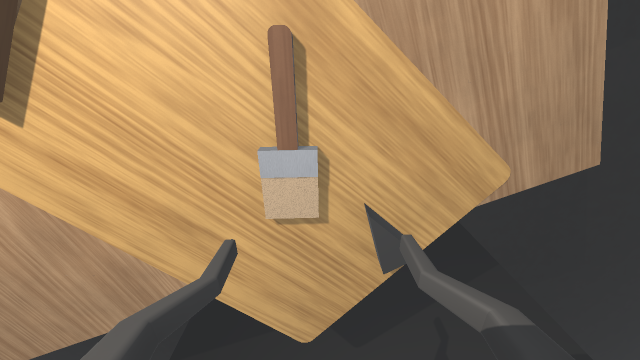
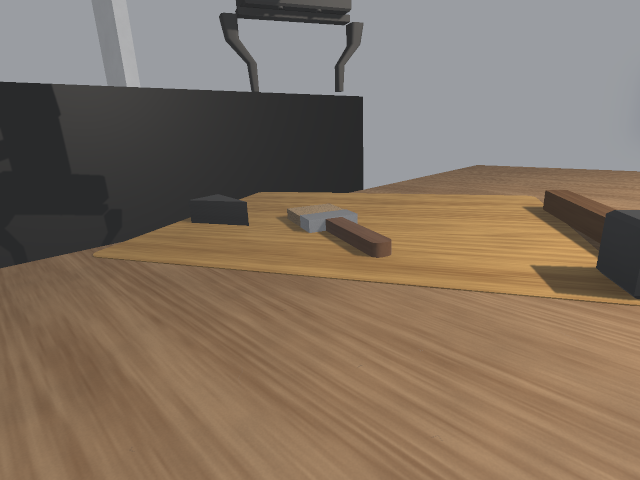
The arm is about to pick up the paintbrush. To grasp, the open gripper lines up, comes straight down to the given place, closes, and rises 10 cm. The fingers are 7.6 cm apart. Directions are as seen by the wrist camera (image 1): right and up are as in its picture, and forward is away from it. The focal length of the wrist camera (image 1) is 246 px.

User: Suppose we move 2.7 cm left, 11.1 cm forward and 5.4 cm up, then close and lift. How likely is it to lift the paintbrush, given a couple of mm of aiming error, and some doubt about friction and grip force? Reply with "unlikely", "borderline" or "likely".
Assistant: likely

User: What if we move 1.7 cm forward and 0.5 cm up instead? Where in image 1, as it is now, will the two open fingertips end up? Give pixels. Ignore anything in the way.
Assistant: (247, 228) and (389, 224)

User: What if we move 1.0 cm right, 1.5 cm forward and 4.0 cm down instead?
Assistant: (266, 315) and (410, 311)

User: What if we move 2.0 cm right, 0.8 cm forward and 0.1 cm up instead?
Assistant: (281, 241) and (434, 237)

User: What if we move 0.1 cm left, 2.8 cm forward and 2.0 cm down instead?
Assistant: (251, 269) and (382, 265)
